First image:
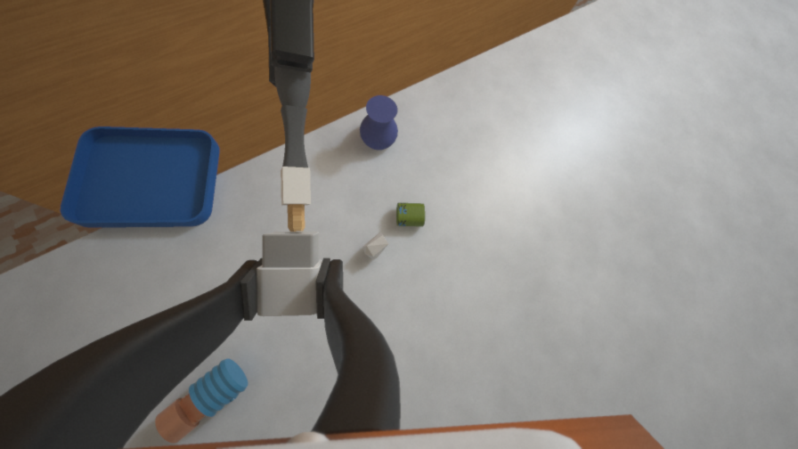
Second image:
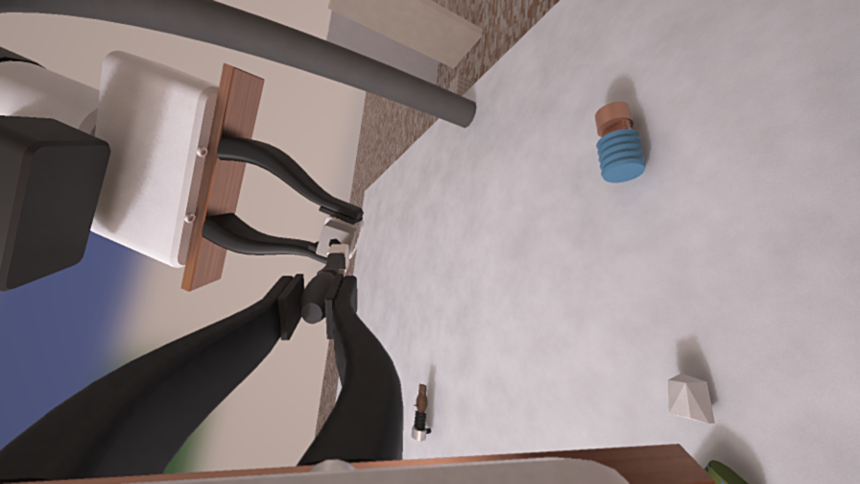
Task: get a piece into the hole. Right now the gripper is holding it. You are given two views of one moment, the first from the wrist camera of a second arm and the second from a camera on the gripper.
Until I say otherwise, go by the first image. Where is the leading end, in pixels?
[296, 231]

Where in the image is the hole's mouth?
[292, 232]

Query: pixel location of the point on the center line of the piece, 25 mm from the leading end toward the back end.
[294, 157]

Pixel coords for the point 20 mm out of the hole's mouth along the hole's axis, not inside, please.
[292, 170]

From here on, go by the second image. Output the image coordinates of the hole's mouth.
[334, 244]

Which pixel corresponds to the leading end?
[343, 247]

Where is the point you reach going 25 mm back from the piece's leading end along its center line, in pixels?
[335, 265]

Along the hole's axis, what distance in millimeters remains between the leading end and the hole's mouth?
0.2 mm

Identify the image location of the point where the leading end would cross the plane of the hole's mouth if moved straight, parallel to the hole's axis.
[343, 247]

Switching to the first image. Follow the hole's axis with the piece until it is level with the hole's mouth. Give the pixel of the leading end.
[296, 232]

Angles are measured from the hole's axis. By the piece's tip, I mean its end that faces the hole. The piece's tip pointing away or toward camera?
toward

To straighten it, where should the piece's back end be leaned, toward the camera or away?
It should be leaned toward the camera.

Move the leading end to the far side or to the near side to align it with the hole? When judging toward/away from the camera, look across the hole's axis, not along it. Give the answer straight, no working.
near side

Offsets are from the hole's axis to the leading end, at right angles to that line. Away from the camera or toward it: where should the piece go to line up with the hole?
Toward it

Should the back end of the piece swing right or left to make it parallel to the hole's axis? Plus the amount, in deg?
1 degree right

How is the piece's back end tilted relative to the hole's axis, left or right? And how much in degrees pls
1 degree left

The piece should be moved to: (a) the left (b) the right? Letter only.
a

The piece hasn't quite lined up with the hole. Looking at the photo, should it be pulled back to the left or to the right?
It should be pulled back to the left.

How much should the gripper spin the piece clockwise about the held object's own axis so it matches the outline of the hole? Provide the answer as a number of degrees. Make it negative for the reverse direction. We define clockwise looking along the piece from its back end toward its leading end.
19
